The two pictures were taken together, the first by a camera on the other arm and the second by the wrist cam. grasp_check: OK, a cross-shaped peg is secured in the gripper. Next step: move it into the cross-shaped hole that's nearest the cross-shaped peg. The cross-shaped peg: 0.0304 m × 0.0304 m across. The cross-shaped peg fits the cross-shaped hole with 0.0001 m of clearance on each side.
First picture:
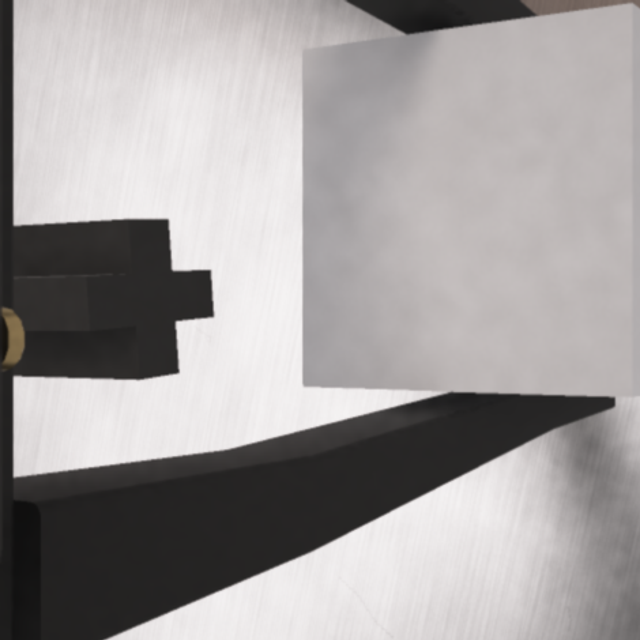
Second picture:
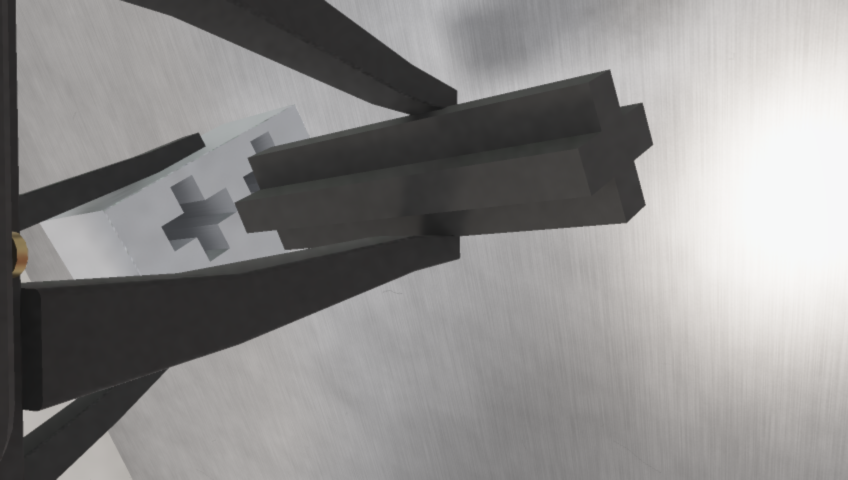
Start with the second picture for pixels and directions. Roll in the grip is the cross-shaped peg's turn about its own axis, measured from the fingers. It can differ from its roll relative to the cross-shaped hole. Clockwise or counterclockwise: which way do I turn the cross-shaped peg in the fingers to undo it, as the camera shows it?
clockwise
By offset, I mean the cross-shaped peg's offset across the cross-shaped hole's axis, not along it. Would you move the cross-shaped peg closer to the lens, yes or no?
No
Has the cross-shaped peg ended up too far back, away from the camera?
No
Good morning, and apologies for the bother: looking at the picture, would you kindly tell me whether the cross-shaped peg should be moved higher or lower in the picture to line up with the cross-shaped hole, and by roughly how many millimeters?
Lower, by 2.8 mm
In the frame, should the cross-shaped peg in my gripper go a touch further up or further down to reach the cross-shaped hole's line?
down
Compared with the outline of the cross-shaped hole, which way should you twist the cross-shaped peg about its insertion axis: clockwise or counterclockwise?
Twist it counterclockwise.
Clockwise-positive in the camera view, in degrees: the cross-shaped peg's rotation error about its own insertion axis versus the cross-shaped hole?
5°
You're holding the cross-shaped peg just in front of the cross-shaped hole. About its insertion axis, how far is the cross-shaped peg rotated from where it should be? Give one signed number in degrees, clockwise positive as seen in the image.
+5°
